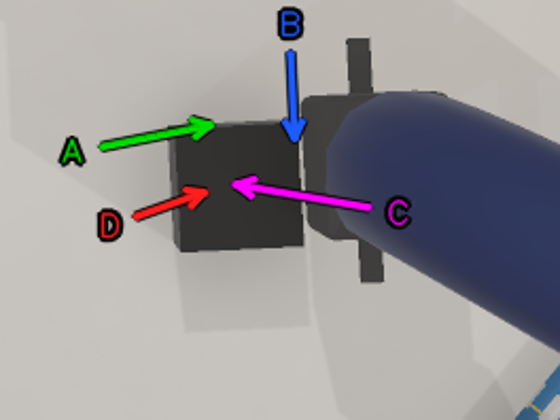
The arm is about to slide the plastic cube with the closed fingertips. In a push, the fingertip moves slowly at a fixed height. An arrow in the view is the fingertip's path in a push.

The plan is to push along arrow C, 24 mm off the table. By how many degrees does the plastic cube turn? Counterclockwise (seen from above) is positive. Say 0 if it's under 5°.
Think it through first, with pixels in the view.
The push goes from (368, 207) to (236, 184).
In the view, it goes mostly left.
The center of mass is at (233, 184).
The push's line passes through the center of mass.
Pushing left, through the center of mass, slides it with almost no turn.
Answer: 0
